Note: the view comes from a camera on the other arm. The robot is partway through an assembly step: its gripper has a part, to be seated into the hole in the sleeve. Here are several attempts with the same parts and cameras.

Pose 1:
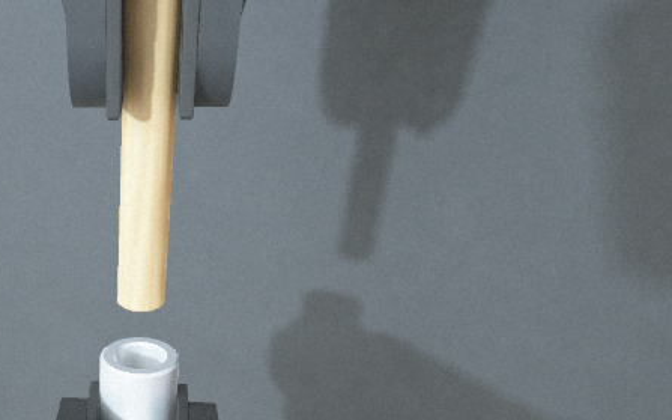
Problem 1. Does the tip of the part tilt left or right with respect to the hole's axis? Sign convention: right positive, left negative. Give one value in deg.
0
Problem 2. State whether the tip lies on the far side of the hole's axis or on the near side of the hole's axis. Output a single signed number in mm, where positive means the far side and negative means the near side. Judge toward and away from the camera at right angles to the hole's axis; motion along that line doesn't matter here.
-4.0
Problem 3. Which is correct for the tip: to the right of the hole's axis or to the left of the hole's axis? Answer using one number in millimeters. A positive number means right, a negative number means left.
-0.2

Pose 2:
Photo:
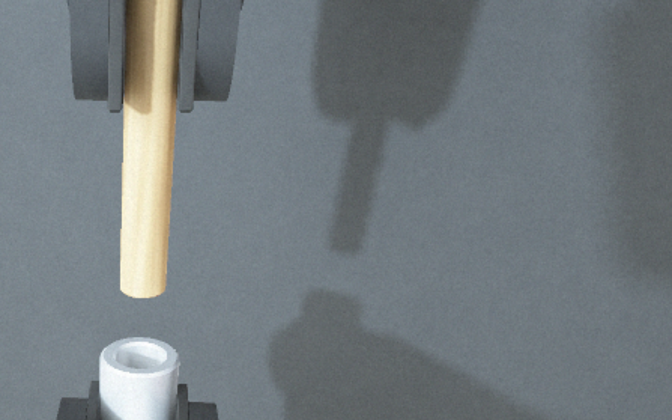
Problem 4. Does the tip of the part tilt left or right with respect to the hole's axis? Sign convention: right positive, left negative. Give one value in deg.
0
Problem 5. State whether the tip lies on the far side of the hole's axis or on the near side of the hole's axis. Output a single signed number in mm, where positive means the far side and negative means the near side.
0.0
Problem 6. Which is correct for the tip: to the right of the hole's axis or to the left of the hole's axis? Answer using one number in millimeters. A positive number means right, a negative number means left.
0.0

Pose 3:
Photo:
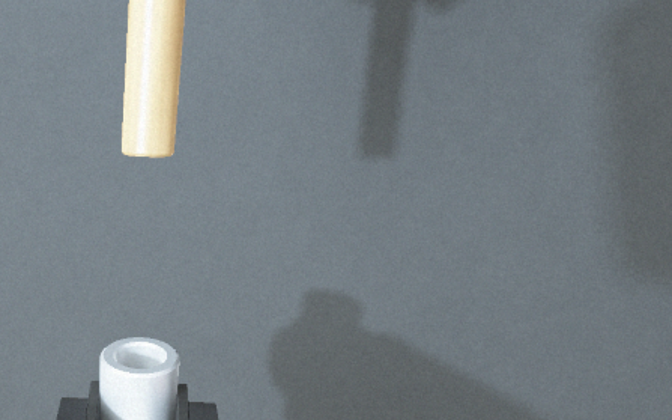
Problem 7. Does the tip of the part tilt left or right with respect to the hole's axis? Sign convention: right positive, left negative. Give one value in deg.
-1
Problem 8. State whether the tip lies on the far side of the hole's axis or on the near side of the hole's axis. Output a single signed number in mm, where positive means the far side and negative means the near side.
-3.7
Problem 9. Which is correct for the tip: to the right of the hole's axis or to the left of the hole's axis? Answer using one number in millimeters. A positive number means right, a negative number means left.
-0.1

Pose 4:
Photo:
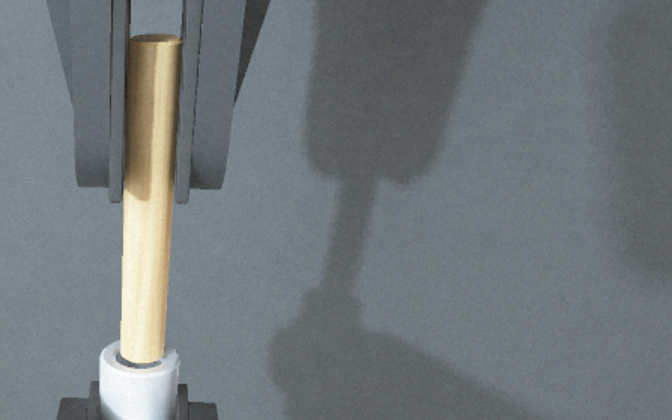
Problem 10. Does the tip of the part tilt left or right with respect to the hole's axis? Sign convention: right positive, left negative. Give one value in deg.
0
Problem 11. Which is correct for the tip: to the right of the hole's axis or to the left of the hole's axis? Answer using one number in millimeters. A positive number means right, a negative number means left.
0.3

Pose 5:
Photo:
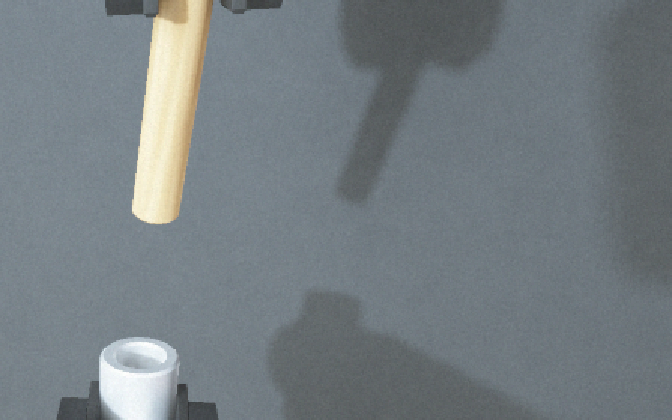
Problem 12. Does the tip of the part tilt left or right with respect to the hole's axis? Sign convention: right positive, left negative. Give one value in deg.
-5
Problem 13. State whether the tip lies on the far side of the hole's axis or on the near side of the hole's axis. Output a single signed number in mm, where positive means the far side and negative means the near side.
3.2
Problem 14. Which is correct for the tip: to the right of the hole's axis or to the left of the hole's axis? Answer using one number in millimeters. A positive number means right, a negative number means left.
1.2

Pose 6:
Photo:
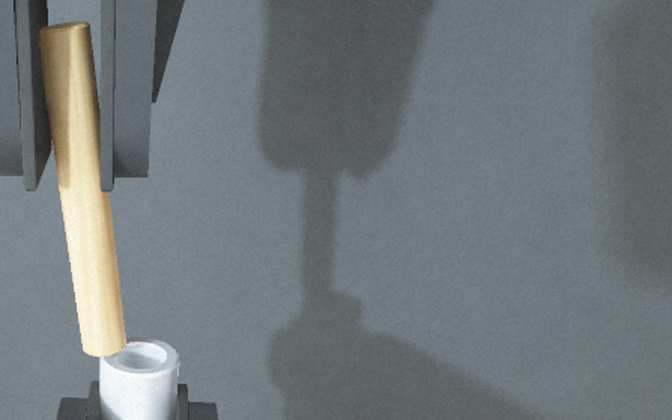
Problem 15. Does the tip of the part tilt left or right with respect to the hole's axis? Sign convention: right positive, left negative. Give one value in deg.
7
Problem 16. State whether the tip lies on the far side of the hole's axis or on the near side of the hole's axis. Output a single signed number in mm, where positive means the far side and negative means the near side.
-1.0
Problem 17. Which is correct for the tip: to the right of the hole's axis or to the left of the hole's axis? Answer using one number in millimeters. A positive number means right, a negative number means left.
-4.9

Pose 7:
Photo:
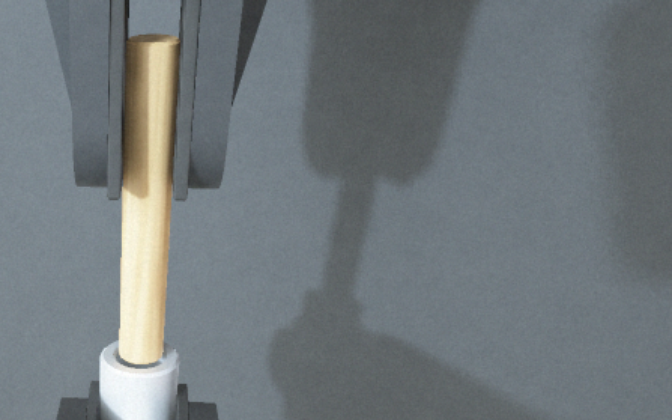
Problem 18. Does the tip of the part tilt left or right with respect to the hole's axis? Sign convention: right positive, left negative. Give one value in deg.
0
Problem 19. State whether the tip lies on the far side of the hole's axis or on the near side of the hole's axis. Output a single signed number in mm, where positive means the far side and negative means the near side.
-0.2
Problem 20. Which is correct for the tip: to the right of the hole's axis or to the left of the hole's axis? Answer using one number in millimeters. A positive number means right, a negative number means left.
0.1
